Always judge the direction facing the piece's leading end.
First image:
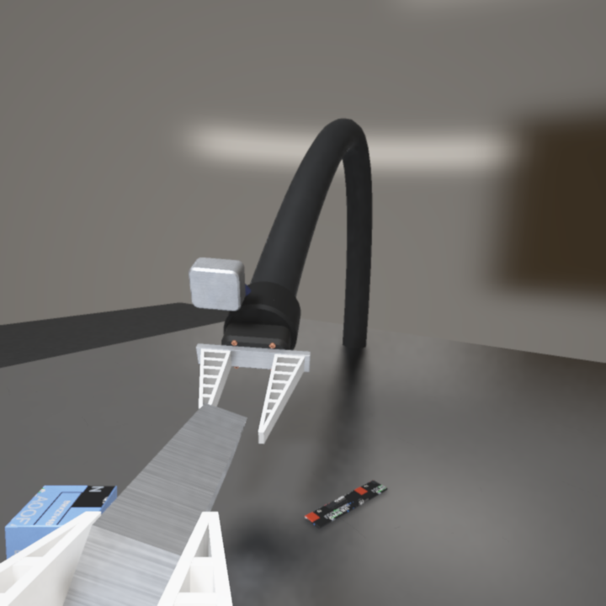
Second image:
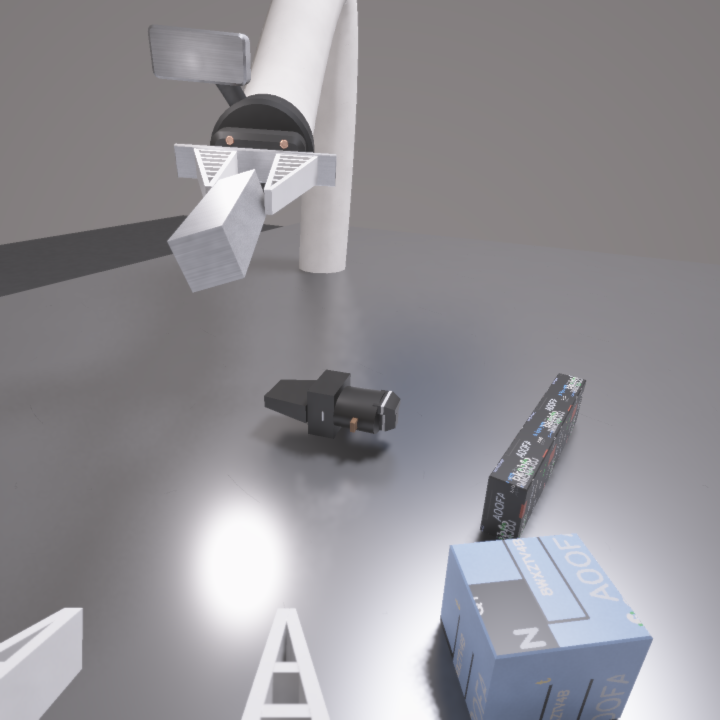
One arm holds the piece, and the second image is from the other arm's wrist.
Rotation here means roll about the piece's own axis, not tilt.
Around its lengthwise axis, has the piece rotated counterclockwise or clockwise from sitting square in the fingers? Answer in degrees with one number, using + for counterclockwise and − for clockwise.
19
